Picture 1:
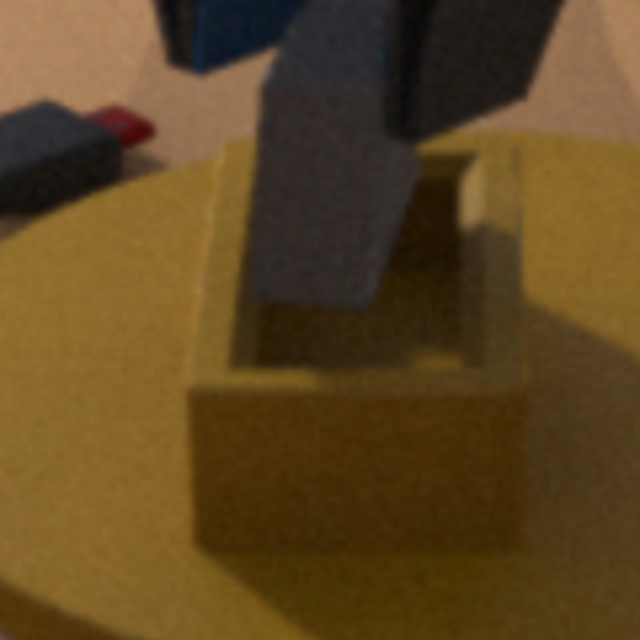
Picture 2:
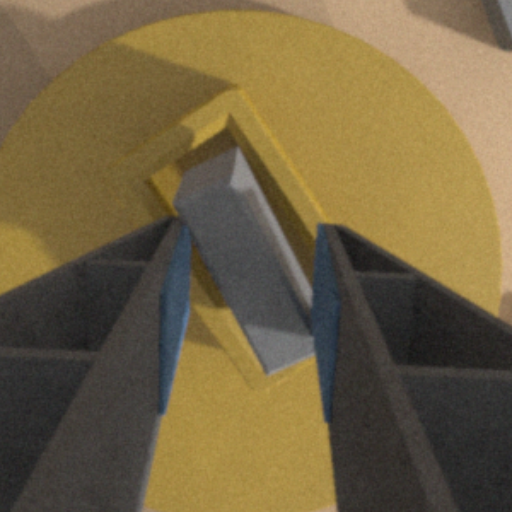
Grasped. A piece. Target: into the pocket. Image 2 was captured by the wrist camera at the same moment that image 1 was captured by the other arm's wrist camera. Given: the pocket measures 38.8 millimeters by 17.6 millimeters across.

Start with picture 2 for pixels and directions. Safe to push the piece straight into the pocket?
Not yet. Swing the piece's tail end 5° up in the image, pivoting on its leading end. Twist it 7° counterclockwise, as seen from its tail end. Then push it straight in.

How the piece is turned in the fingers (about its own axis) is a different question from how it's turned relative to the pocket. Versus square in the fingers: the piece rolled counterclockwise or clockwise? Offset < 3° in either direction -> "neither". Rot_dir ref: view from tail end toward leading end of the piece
counterclockwise
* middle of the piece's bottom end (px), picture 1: (337, 242)
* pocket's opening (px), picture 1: (362, 253)
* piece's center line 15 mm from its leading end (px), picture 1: (345, 81)
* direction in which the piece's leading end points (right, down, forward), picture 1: [-0.04, 0.88, 0.47]
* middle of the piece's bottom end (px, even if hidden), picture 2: (252, 236)
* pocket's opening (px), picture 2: (246, 246)
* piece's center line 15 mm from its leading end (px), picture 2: (251, 267)
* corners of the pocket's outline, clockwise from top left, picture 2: (142, 183), (226, 127), (347, 306), (265, 358)
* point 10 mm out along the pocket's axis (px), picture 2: (245, 261)
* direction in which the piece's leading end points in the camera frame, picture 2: [0.00, -0.27, 0.96]
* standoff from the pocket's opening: 1.8 mm
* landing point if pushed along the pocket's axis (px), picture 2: (252, 234)
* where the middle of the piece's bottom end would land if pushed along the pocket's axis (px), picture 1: (337, 259)
